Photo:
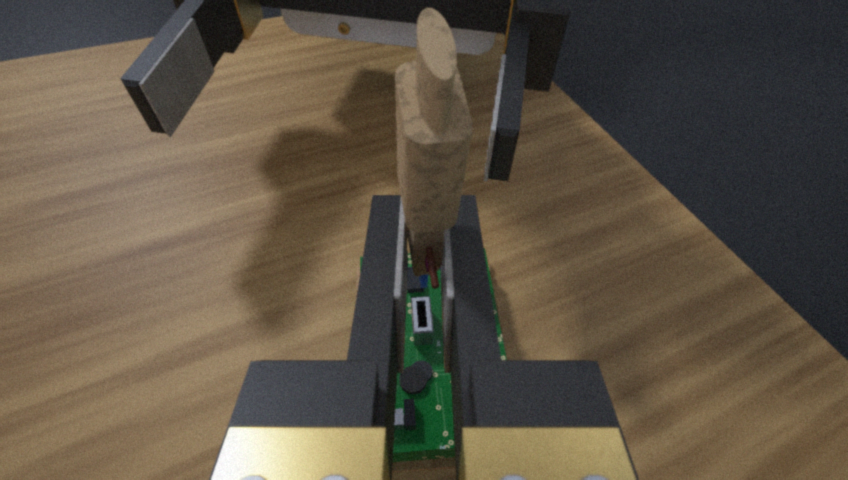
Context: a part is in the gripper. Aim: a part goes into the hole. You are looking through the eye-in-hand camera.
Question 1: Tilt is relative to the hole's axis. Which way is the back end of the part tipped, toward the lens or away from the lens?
Toward the lens
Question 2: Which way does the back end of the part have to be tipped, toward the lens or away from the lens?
Away from the lens
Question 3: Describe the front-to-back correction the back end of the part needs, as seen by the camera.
Leaning away from the camera
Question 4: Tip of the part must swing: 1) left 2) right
2
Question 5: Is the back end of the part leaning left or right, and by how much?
Right, 2°
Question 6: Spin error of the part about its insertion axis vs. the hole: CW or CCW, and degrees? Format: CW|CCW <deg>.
CCW 4
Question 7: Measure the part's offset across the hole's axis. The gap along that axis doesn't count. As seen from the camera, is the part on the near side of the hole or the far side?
near
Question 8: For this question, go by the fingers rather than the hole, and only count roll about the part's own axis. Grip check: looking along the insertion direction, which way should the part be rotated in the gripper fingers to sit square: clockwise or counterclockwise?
Clockwise
